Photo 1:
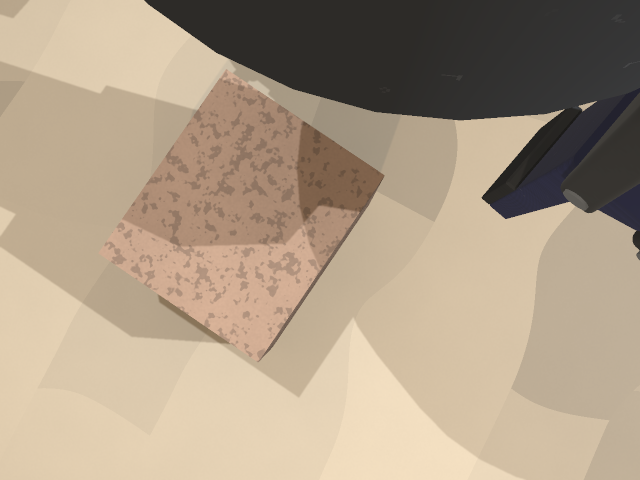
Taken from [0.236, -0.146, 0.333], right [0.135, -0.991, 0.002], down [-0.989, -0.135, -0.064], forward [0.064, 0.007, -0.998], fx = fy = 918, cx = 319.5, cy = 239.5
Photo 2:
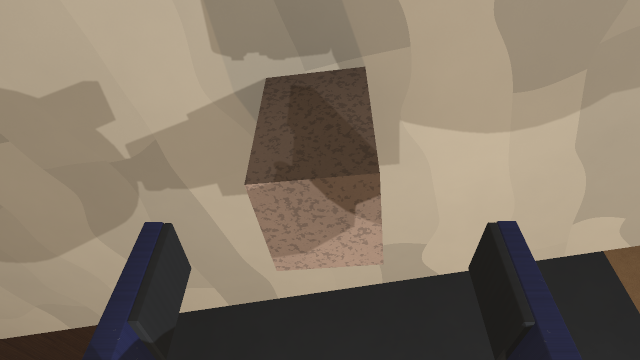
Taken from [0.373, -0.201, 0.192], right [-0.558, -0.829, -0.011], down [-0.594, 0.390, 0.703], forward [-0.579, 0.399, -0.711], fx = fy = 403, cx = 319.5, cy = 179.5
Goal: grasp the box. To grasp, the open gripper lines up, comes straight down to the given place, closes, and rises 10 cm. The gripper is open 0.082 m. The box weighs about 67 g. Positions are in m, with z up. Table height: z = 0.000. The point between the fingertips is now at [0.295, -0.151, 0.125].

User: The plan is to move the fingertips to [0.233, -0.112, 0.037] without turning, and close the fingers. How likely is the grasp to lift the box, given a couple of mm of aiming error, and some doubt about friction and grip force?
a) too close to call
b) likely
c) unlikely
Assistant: b
